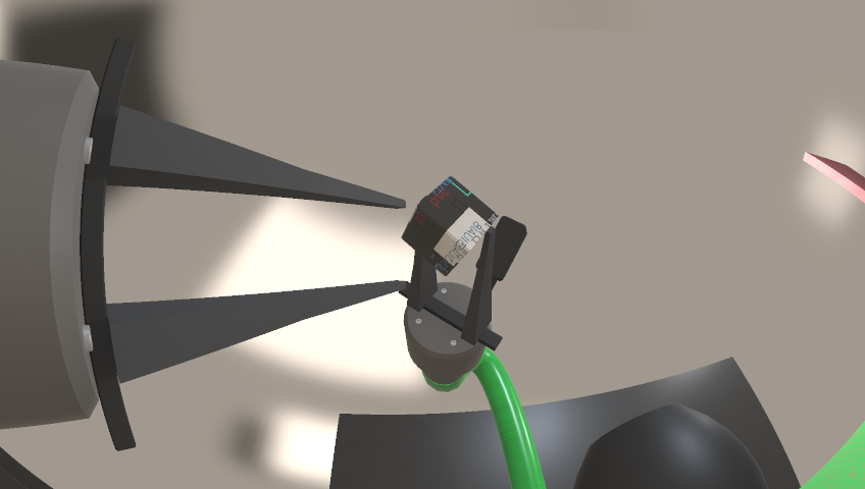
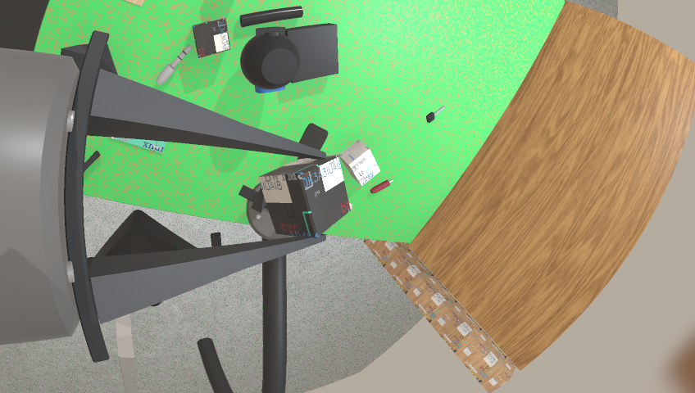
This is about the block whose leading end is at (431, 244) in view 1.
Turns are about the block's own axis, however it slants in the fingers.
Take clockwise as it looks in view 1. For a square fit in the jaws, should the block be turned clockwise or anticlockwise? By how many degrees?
22 deg anticlockwise
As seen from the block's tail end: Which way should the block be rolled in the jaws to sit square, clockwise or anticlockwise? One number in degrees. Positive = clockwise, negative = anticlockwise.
22
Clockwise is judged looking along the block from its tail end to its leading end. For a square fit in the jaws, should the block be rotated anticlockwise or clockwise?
Clockwise
